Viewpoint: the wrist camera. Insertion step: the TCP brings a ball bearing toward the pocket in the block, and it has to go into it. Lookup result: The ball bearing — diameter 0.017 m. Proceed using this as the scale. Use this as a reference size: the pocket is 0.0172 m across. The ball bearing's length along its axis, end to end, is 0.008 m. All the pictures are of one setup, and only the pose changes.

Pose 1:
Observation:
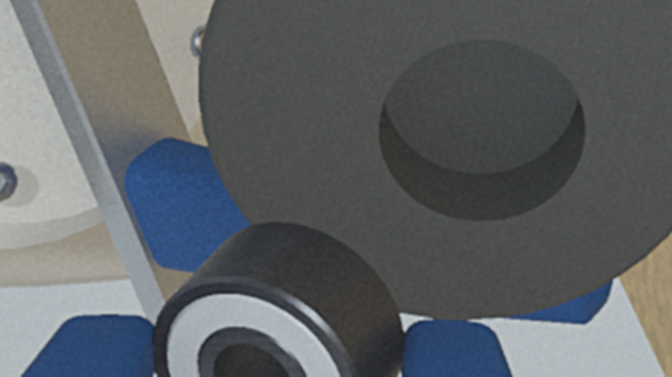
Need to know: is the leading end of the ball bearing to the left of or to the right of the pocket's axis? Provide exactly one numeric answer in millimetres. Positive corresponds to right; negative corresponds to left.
-13

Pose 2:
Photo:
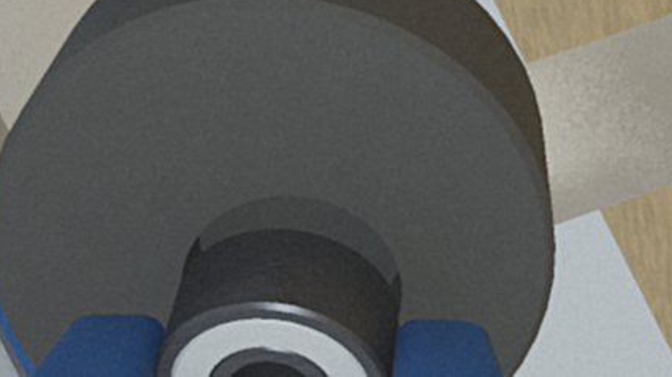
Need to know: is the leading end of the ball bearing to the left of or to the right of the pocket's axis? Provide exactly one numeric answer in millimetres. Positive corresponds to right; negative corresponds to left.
0

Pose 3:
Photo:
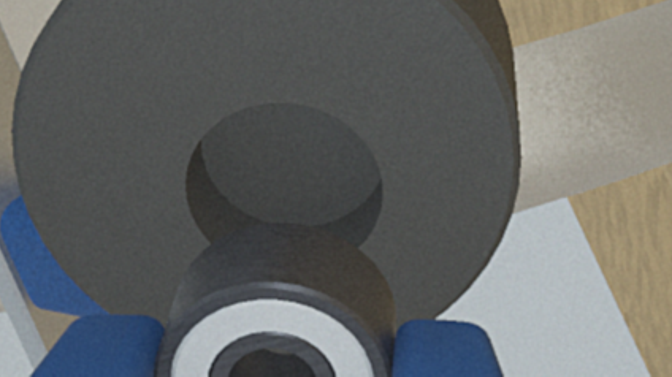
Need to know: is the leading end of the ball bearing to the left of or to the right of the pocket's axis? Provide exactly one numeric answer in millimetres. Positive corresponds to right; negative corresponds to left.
2

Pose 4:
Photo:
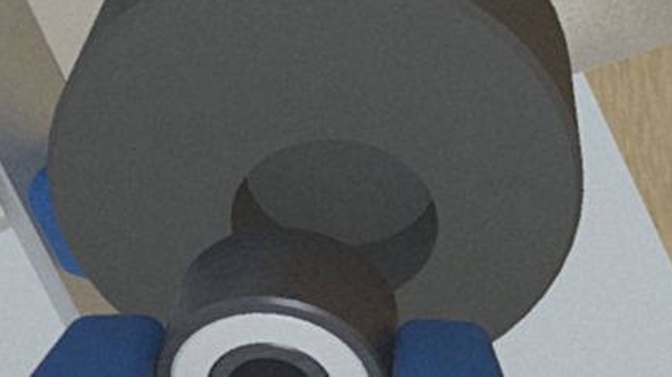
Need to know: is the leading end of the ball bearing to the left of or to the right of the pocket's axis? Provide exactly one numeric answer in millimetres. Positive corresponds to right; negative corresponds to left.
-3

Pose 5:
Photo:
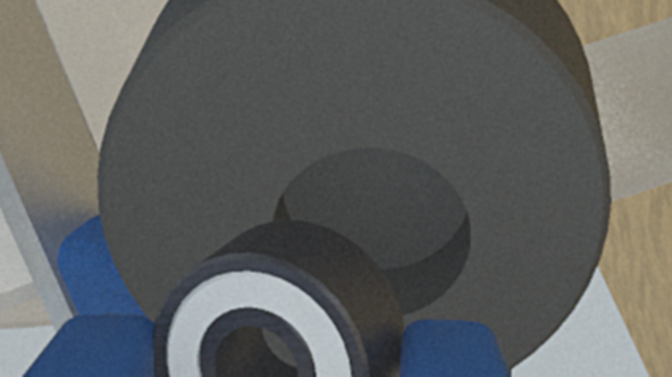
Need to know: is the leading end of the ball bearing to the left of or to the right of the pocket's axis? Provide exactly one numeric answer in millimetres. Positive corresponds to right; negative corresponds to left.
-5

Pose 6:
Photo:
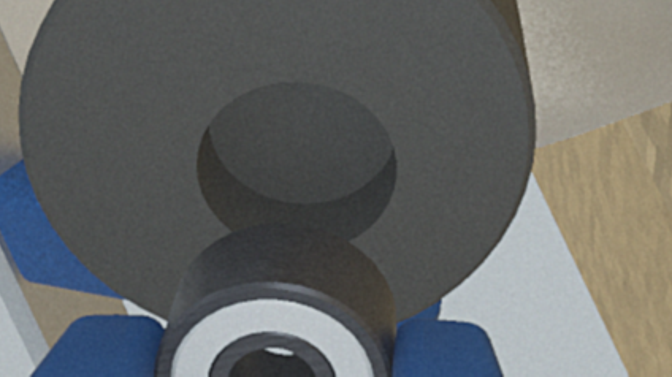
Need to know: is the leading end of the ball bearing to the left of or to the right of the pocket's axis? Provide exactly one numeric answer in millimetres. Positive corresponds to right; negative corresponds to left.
1

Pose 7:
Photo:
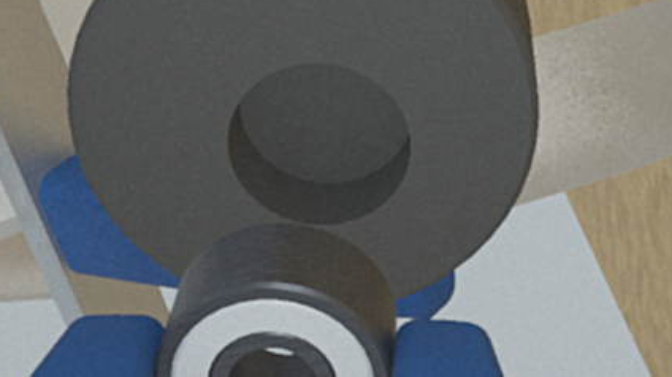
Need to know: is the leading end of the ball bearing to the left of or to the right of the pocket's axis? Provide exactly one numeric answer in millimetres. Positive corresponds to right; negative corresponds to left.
0

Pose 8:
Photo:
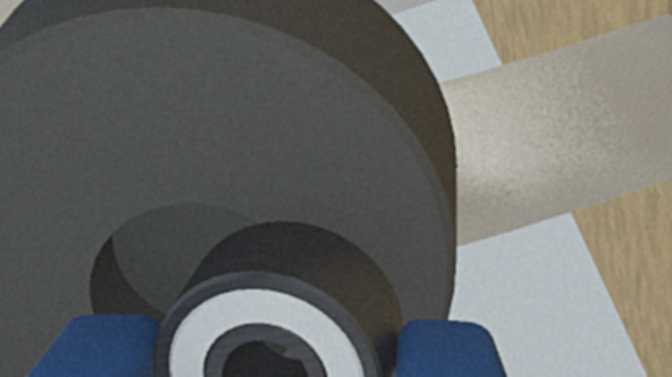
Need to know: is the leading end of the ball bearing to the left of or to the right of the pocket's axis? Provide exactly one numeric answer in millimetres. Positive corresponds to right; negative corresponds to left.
8
